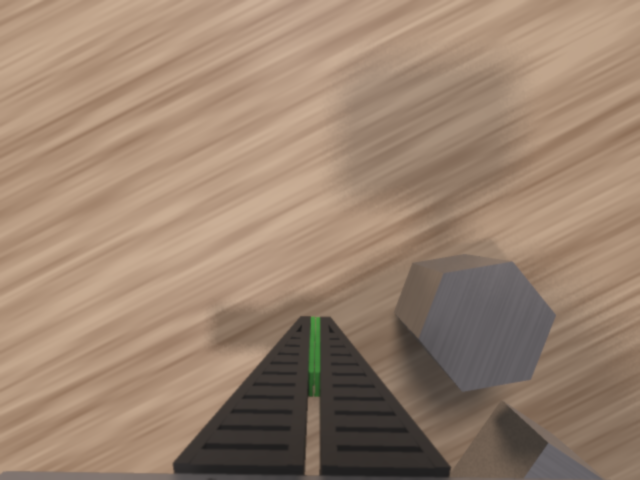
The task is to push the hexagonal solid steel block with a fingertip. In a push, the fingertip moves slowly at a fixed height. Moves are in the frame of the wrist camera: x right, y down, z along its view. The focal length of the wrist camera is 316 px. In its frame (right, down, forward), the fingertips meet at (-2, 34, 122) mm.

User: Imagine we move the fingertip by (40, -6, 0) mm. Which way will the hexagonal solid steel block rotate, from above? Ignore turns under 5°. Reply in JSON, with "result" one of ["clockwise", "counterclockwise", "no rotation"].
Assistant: {"result": "no rotation"}
